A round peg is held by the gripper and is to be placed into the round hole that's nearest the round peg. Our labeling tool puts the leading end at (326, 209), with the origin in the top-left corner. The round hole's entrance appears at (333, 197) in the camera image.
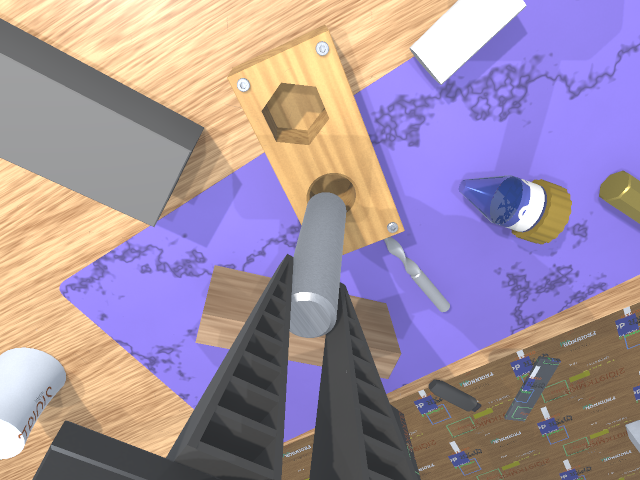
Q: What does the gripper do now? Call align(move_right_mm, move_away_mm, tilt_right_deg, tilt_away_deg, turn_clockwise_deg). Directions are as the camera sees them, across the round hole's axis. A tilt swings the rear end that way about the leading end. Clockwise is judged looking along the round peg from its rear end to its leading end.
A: align(4.3, -4.2, 8, 2, 0)
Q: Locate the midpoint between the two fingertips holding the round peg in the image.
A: (312, 275)
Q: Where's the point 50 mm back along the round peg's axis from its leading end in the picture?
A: (317, 260)
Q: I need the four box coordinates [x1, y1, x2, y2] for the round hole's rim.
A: [309, 175, 356, 218]
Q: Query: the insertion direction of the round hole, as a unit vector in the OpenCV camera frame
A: [-0.06, -0.49, 0.87]
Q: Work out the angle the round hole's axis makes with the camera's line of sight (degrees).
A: 25°
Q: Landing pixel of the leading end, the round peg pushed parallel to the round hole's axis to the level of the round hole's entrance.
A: (326, 206)
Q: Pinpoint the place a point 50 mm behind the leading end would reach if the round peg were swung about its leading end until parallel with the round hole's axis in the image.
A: (334, 260)
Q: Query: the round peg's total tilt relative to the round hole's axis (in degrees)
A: 8°
